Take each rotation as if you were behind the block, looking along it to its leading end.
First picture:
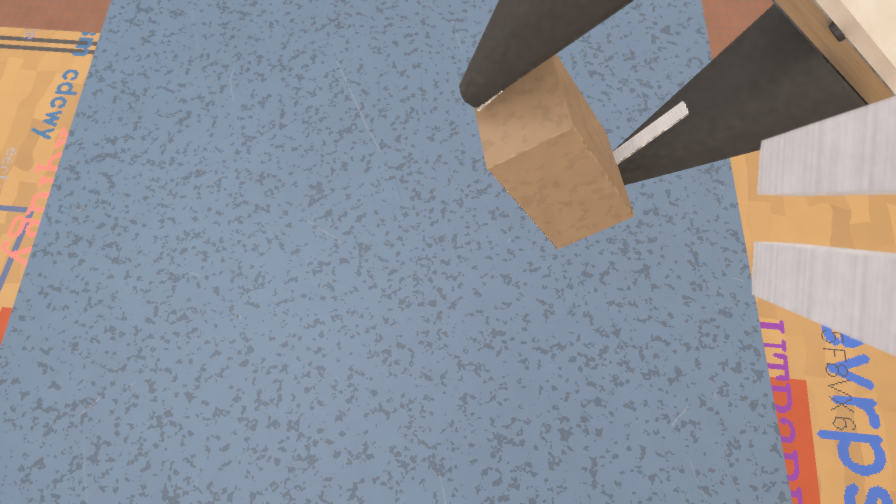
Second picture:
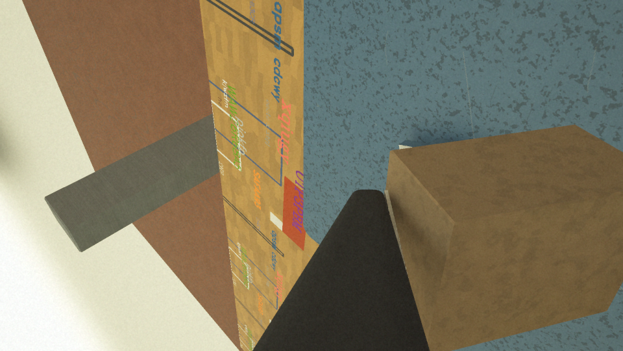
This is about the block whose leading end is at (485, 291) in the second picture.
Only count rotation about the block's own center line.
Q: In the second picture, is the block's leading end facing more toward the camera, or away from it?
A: Away
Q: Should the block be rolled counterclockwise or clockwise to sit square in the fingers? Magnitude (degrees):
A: 16 degrees clockwise
